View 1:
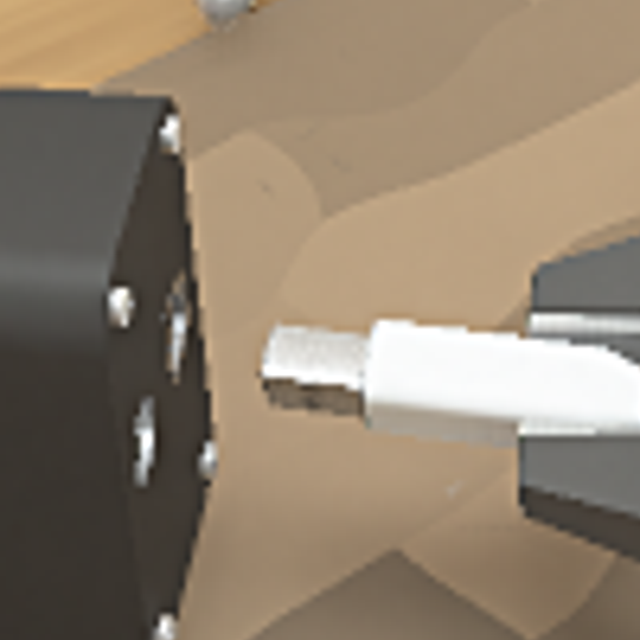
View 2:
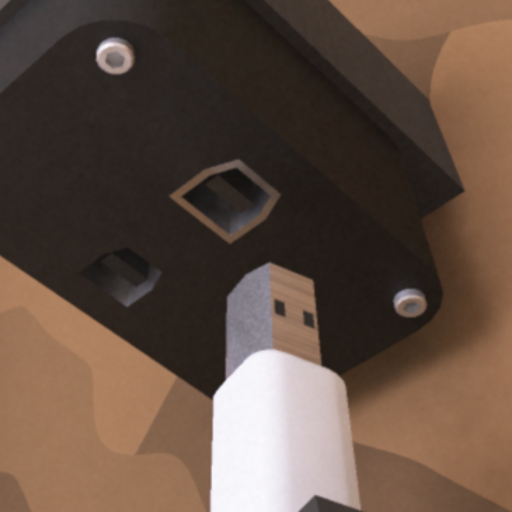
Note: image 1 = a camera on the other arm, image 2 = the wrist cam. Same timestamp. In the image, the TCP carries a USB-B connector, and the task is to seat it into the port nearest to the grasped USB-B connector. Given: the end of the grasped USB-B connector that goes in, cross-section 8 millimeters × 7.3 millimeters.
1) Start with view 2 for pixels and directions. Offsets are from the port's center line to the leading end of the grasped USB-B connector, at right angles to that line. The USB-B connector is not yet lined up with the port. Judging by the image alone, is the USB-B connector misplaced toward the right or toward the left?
Toward the right
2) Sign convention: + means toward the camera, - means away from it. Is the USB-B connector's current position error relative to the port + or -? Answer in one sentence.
The error is -.
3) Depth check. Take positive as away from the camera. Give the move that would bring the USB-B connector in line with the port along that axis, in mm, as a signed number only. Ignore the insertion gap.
-4.2
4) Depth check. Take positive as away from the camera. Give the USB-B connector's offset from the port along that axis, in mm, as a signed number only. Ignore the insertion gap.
+4.2
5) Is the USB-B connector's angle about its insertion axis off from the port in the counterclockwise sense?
Yes.
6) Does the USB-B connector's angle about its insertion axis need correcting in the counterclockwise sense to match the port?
No.
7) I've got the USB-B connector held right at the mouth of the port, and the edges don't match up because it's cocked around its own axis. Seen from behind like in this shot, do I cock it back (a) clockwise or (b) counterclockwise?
a
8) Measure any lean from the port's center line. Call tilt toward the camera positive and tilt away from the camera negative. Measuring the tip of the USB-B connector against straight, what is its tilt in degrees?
+3°
